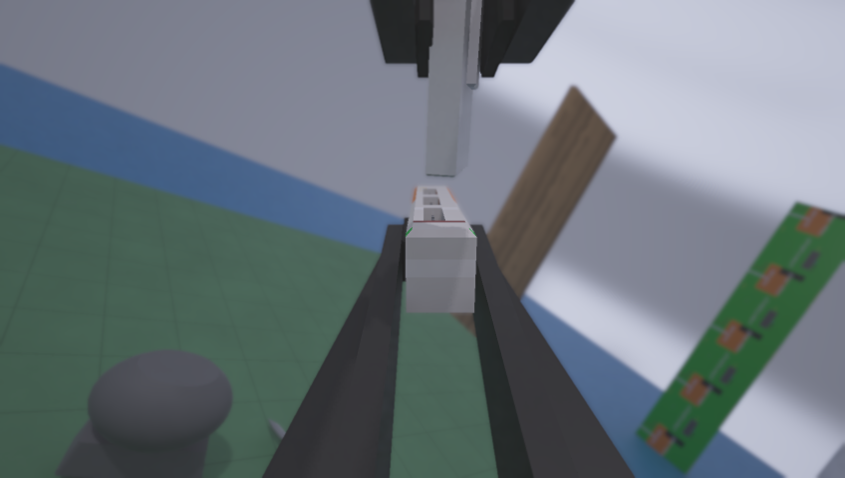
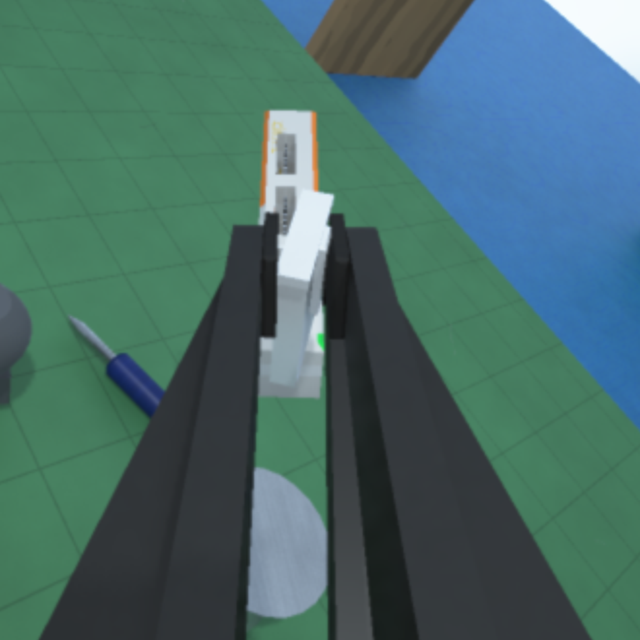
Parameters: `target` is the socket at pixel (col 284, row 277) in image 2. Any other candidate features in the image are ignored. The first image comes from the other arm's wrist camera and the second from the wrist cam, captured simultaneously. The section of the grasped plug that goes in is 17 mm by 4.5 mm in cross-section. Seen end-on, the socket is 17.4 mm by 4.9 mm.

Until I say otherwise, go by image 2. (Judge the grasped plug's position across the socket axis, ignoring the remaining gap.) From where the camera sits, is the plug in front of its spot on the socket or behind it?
in front

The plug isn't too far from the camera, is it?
No, it isn't.

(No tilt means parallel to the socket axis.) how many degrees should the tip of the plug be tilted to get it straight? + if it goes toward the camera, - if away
+2°

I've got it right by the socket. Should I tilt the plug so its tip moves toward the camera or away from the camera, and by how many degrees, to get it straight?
Tip toward the camera, 2°

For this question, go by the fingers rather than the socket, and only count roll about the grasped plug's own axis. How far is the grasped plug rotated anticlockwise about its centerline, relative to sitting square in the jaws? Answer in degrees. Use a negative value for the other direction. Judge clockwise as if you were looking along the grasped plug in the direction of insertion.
-13

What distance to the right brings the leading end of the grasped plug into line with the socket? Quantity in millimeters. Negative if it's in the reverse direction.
-2.3

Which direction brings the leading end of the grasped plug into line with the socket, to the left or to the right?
Left

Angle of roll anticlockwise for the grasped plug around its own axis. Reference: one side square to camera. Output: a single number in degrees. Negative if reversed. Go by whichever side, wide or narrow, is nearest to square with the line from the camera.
-8

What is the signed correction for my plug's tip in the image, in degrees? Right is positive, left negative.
2°

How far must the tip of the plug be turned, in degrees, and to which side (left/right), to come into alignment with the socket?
2 degrees, right

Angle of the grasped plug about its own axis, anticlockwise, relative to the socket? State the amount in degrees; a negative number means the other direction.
-13

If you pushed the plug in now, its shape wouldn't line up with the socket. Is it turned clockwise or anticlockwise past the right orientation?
It's turned clockwise past it.
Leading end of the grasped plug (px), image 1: (449, 171)
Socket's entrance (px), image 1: (433, 213)
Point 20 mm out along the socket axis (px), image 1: (434, 128)
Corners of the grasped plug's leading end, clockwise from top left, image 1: (424, 176), (444, 166), (468, 167), (455, 178)
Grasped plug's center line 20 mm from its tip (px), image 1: (456, 37)
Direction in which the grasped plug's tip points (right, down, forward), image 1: [-0.04, 0.96, 0.28]
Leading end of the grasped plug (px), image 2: (293, 346)
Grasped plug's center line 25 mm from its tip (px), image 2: (304, 249)
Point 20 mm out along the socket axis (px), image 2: (286, 207)
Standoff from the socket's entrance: 12.2 mm
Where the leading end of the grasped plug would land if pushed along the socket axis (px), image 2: (291, 386)
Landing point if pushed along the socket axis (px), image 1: (447, 243)

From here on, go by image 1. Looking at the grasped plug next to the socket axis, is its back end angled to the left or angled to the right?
Right

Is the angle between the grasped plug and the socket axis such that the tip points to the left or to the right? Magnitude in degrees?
Left, 2°

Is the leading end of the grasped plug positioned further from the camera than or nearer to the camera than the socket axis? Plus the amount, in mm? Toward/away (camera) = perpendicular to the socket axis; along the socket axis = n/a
Nearer, 28.1 mm

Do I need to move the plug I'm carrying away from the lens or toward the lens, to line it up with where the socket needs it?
I need to move it away from the lens.
